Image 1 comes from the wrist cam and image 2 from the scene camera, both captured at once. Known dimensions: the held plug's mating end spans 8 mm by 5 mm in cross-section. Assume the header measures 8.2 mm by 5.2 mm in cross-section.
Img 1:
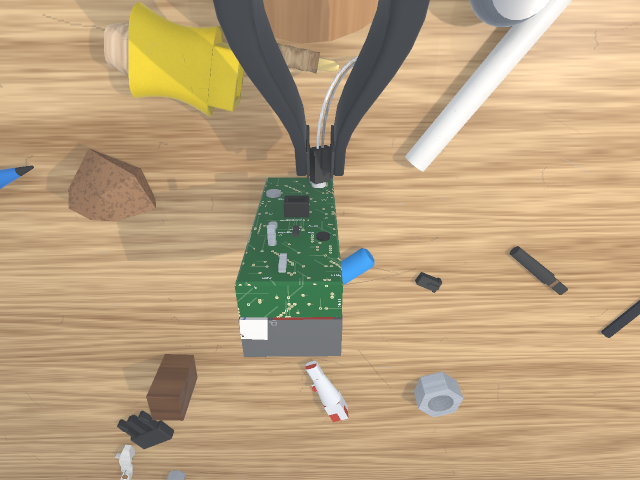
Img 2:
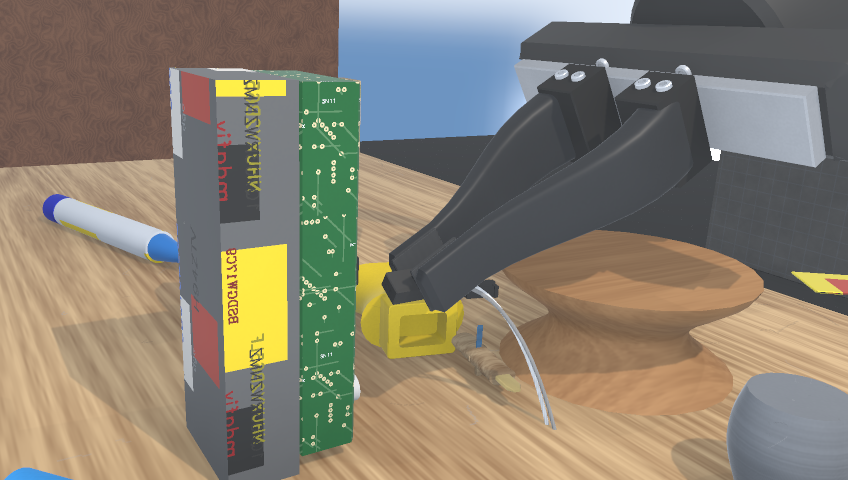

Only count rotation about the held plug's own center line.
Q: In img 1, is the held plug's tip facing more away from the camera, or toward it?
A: Away
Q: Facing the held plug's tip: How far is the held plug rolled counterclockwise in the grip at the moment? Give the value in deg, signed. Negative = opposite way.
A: -30
